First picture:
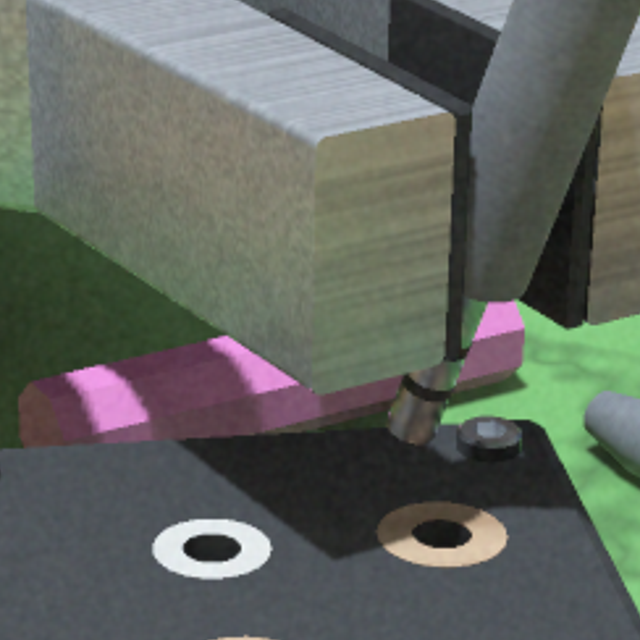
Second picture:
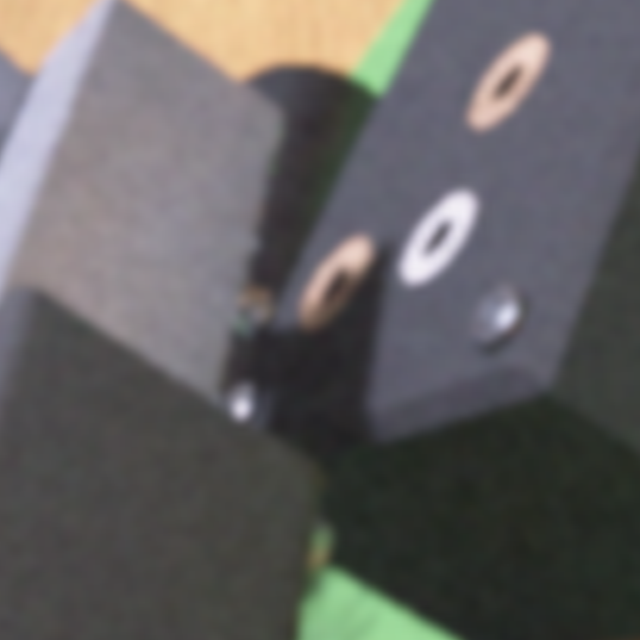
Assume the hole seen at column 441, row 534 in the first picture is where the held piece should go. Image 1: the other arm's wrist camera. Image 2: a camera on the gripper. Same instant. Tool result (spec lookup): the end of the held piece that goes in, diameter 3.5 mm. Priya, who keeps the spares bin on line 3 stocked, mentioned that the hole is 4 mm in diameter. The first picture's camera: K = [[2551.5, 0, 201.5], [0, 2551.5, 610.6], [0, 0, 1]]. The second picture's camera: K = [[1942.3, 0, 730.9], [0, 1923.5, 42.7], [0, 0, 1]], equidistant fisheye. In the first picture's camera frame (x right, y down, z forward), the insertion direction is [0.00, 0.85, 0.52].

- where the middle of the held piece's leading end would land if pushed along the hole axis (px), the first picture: x=405, y=484
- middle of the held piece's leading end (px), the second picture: x=268, y=326
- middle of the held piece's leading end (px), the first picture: x=408, y=433
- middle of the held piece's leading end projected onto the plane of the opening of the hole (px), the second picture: x=307, y=353
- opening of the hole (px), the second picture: x=334, y=283

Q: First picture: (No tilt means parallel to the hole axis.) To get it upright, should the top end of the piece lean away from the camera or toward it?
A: away

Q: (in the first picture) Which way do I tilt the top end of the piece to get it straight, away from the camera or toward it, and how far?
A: Away from the camera, 8 degrees
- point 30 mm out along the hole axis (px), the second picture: x=37, y=71
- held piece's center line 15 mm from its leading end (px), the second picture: x=120, y=207
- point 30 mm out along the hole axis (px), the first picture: x=466, y=109

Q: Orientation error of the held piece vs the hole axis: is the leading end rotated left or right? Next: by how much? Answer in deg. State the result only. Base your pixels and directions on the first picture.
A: 15° left

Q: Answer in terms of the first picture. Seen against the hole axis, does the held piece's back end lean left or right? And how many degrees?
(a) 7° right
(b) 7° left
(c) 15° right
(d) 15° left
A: c

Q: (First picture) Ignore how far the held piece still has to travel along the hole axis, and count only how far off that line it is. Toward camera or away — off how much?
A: 7 mm away from the camera.

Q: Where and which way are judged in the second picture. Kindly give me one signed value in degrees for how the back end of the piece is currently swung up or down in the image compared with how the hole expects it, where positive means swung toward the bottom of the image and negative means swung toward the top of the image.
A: -4°
